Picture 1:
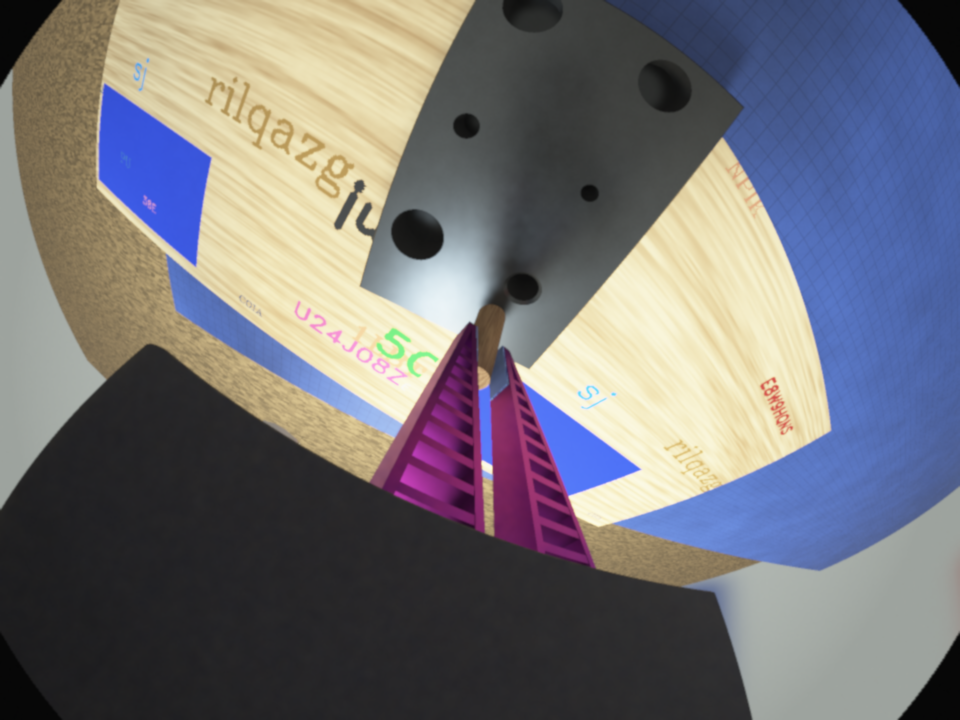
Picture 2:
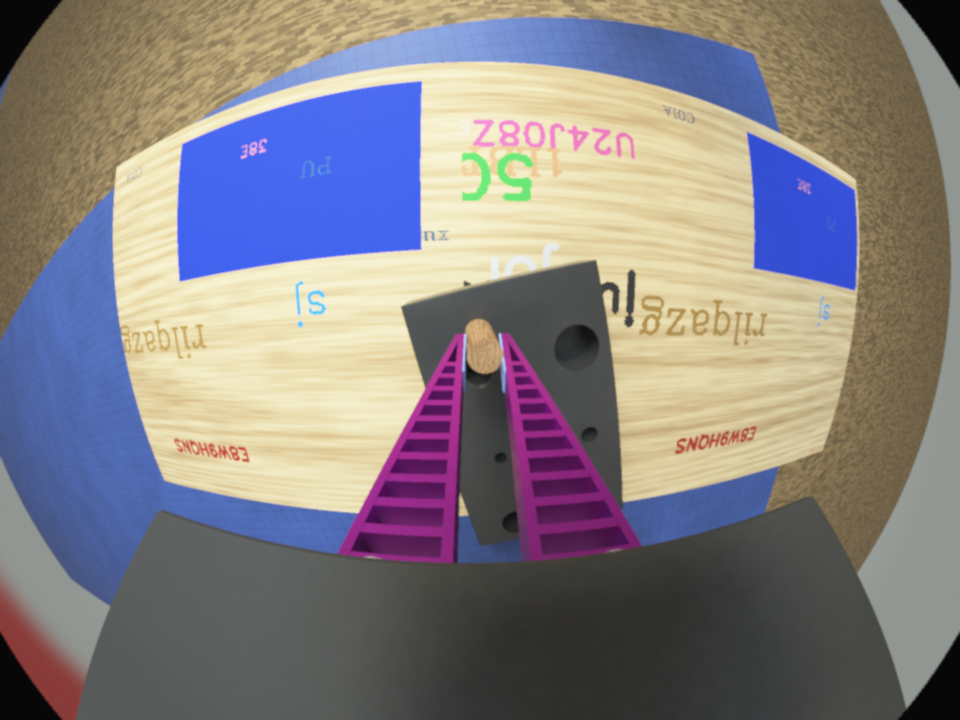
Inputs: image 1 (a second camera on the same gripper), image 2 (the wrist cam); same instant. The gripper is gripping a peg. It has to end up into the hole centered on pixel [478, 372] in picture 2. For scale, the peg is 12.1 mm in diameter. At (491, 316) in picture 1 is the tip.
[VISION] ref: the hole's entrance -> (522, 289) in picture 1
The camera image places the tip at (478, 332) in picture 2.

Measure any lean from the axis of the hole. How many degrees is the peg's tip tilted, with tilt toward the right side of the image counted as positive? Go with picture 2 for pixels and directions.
-1.6°
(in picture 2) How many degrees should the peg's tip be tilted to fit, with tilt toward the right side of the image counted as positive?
1.6°
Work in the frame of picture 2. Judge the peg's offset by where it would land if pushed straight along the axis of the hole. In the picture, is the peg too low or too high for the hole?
It's too high in the picture.
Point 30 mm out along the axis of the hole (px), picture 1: (514, 335)
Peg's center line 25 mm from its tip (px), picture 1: (480, 354)
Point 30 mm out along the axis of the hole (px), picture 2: (480, 397)
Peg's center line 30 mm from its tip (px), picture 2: (483, 350)
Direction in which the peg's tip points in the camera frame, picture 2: [-0.06, -0.28, 0.96]
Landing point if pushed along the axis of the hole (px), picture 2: (478, 332)
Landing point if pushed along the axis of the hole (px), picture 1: (492, 314)
